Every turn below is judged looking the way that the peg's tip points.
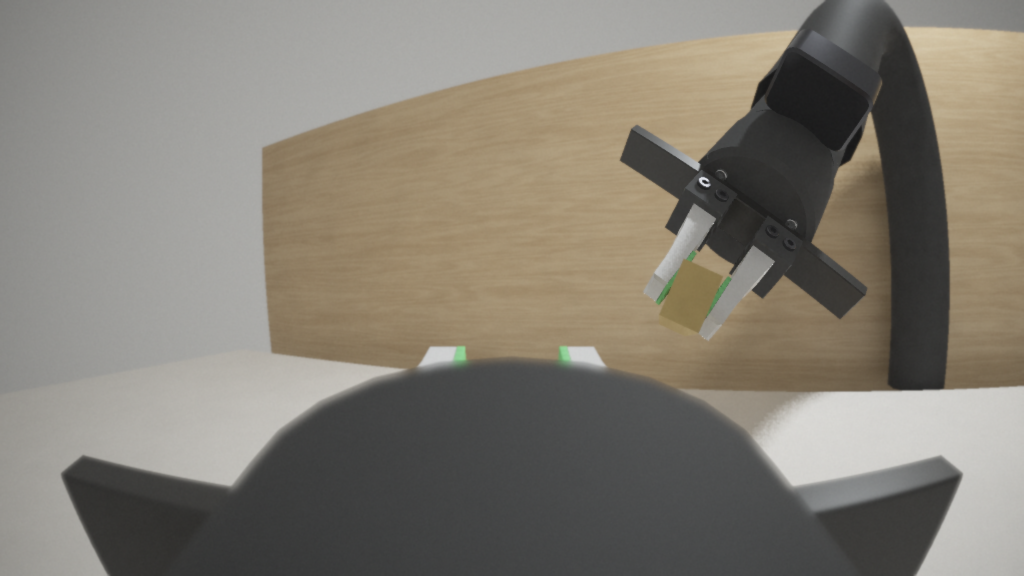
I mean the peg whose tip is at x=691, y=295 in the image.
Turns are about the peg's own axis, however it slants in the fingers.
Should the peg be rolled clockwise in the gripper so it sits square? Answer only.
No
